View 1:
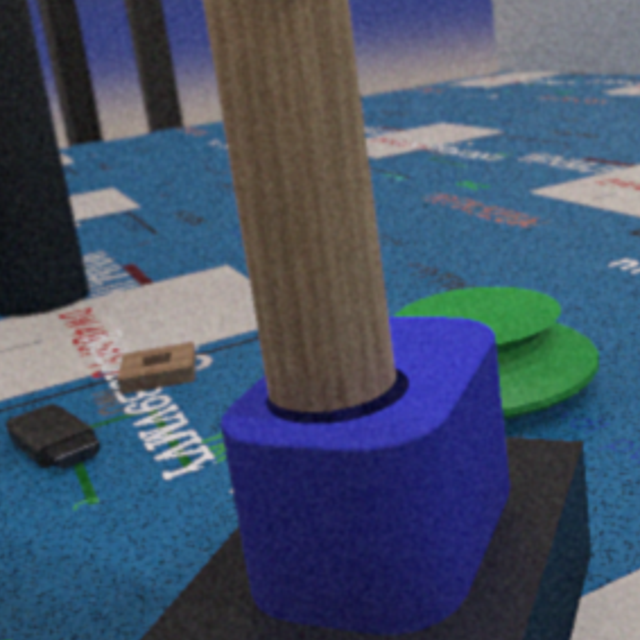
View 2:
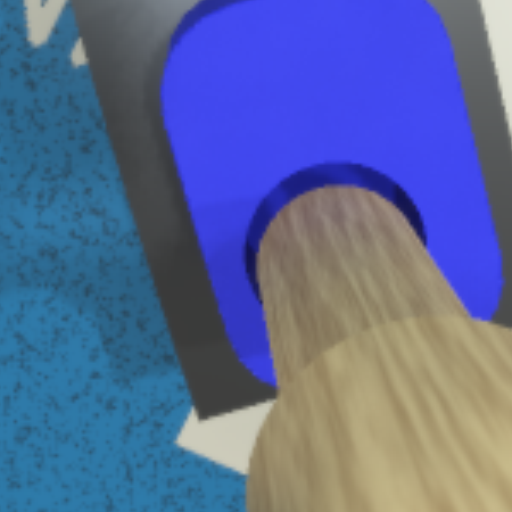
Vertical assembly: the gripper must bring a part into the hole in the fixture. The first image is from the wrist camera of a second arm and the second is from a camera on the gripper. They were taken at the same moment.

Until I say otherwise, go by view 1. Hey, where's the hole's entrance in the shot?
(337, 390)
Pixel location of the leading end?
(332, 382)
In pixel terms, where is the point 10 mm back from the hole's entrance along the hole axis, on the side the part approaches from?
(330, 337)
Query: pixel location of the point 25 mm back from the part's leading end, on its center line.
(312, 245)
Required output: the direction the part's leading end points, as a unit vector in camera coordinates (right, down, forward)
[0.12, 0.96, 0.25]
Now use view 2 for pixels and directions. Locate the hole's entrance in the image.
(336, 252)
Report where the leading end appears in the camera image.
(338, 265)
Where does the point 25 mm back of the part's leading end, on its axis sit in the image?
(360, 320)
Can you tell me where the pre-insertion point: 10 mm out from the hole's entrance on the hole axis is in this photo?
(344, 272)
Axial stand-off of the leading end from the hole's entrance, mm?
2.1 mm
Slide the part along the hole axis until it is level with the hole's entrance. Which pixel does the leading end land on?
(337, 261)
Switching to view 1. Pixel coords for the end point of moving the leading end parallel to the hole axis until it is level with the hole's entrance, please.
(333, 393)
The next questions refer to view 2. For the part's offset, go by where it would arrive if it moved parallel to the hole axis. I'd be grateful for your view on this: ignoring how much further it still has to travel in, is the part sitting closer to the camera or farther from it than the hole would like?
farther
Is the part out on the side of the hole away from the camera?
Yes
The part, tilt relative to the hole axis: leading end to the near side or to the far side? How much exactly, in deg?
0°
